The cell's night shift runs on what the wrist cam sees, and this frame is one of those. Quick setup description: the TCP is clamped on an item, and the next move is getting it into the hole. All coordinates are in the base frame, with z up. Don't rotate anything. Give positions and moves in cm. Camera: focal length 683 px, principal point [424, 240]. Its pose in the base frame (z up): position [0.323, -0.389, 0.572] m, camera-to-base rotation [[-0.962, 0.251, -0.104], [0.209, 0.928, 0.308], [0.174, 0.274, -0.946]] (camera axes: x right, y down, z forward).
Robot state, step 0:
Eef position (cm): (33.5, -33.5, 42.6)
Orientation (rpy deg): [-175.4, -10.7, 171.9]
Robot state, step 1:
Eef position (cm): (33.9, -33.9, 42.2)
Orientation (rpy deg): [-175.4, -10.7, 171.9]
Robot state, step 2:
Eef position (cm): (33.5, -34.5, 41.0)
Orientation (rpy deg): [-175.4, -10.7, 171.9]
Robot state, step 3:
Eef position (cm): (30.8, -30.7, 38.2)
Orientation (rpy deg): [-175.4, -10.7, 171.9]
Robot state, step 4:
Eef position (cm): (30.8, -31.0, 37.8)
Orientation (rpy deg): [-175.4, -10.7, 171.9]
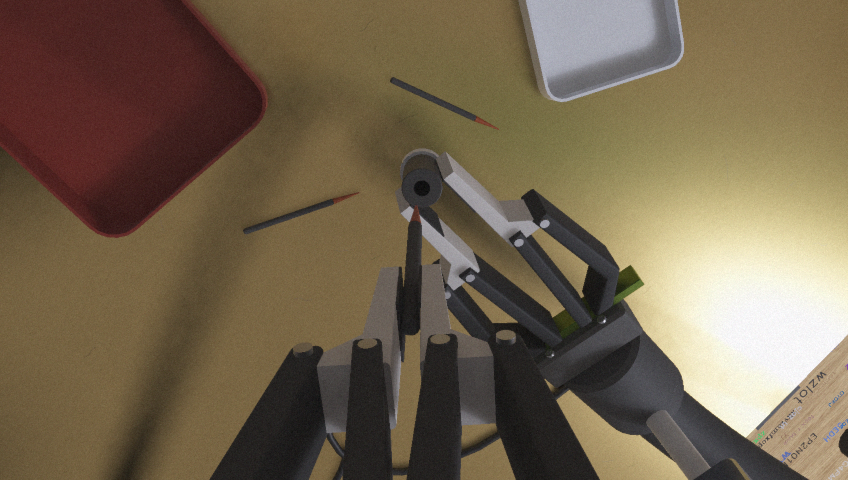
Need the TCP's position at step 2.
(33.5, -34.5, 41.0)

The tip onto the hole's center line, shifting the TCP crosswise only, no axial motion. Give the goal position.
(30.6, -31.1, 37.9)

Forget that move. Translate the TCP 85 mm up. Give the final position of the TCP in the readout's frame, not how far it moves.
(30.8, -31.0, 46.3)
